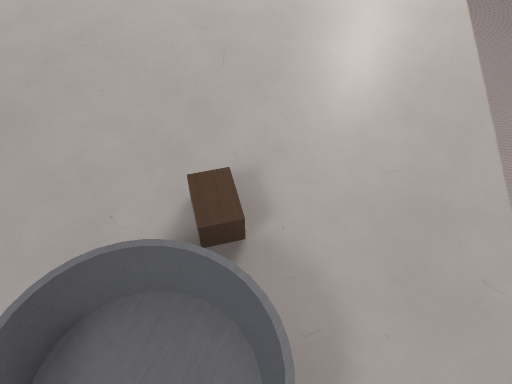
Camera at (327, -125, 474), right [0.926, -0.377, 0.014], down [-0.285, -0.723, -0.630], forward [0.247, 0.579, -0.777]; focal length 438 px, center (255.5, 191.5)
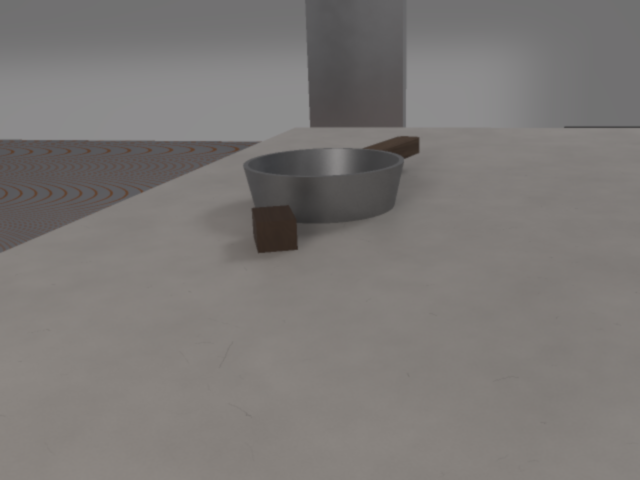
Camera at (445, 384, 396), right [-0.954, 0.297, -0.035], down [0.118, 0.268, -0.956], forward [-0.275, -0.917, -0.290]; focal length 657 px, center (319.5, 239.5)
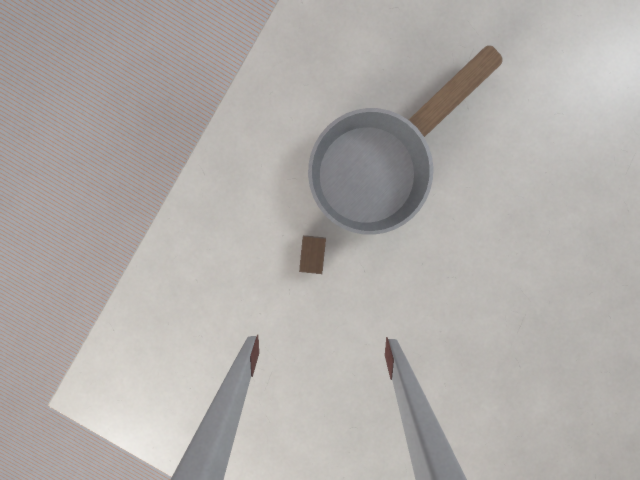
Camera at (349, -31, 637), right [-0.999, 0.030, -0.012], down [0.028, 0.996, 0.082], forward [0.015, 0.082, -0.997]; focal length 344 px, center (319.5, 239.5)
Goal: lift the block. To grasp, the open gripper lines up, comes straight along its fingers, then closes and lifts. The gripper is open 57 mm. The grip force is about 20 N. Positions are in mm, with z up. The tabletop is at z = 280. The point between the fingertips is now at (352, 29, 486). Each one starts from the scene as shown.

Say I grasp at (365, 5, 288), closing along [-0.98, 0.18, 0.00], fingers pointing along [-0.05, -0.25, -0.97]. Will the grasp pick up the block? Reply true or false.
true

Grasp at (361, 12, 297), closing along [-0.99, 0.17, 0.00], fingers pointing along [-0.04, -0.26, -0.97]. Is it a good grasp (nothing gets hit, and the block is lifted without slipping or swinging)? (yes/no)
yes

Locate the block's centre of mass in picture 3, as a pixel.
(312, 254)
